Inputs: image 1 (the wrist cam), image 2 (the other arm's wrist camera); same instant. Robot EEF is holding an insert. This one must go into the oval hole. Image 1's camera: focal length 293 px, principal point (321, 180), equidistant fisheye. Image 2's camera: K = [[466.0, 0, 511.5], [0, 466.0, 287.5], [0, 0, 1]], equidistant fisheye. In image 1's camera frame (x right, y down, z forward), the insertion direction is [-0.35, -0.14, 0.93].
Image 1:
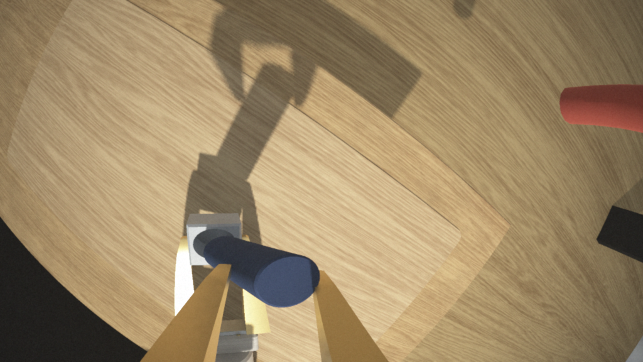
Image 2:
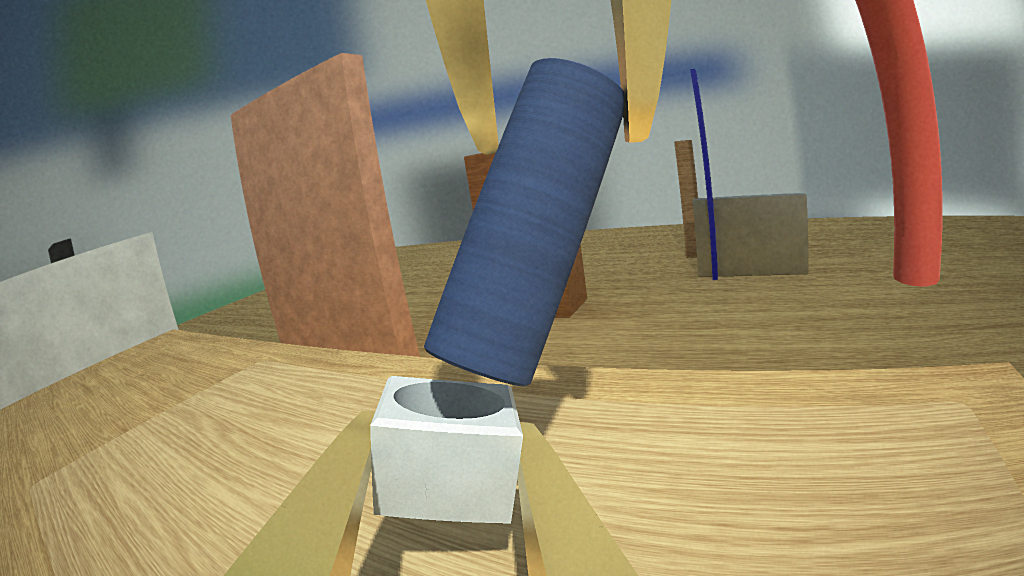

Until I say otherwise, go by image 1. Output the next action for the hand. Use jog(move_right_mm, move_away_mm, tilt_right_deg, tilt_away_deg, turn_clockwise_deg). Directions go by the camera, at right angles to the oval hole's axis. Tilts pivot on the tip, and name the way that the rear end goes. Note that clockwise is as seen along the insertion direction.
jog(-8.9, -2.6, -15, 12, -2)
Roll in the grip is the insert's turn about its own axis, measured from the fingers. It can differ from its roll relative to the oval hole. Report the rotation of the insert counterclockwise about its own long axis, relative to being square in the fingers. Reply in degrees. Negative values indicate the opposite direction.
6
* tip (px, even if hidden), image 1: (225, 252)
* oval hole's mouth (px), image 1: (215, 244)
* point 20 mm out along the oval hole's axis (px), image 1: (215, 252)
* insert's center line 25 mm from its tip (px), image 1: (234, 256)
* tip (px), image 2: (476, 368)
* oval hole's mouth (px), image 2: (449, 399)
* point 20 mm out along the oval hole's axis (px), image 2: (452, 349)
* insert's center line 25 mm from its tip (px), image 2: (500, 302)
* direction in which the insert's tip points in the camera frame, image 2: [-0.34, 0.94, -0.05]
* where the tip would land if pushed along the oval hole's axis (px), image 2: (473, 403)
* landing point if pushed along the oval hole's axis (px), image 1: (224, 246)
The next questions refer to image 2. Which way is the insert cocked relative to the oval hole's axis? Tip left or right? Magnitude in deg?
15° left
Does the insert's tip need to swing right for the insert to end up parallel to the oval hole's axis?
yes
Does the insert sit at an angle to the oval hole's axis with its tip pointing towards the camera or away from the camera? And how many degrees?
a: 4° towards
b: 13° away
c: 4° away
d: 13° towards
d
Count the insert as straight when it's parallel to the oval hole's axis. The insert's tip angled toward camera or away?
toward
